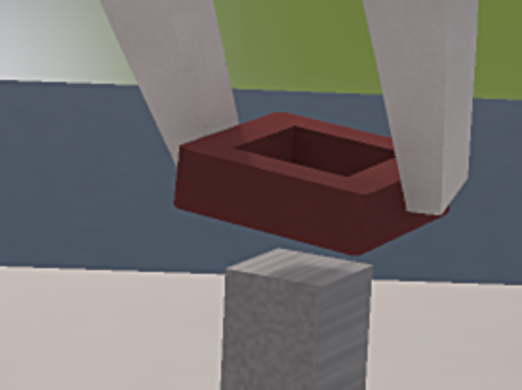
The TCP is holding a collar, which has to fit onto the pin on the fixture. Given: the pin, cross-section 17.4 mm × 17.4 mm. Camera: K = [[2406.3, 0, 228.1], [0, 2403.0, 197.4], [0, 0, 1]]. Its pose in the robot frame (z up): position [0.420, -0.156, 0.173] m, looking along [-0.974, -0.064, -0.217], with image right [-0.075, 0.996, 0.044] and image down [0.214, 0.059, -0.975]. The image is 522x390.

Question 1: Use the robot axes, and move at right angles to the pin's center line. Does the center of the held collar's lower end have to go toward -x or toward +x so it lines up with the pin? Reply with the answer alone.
-x
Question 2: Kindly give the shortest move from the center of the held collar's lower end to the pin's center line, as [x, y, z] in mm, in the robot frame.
[-3.1, -1.7, 0.0]
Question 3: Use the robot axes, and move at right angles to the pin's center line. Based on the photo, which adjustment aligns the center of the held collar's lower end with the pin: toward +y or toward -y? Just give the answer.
-y
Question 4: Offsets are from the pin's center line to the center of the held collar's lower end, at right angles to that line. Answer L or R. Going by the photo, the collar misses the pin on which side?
R
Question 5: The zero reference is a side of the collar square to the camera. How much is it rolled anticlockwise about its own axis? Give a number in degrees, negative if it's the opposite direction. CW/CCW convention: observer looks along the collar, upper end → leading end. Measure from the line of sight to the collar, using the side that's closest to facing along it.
-26
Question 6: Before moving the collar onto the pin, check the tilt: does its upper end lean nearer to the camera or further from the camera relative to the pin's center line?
Nearer
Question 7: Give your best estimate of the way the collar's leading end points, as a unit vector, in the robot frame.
[-0.06, -0.06, -1.00]
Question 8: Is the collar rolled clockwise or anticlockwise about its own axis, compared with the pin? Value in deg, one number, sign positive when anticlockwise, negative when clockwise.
0
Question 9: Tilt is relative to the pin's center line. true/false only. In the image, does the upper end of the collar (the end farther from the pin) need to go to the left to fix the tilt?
true
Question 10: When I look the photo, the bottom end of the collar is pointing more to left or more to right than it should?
left
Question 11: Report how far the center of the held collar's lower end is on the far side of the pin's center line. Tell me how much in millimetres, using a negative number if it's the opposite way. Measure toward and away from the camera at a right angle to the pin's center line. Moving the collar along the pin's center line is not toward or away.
-3.2
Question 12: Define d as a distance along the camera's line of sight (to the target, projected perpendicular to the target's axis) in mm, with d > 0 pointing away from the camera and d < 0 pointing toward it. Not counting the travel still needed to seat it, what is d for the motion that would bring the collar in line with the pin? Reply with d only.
3.2
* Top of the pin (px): x=299, y=266
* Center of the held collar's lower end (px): x=312, y=210
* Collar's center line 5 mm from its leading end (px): x=316, y=180
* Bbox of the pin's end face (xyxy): [225, 248, 372, 286]
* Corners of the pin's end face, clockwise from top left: x=225, y=268, x=278, y=248, x=372, y=265, x=322, y=286
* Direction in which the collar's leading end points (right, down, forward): [-0.10, 0.95, 0.28]
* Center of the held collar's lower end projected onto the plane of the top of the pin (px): x=309, y=272
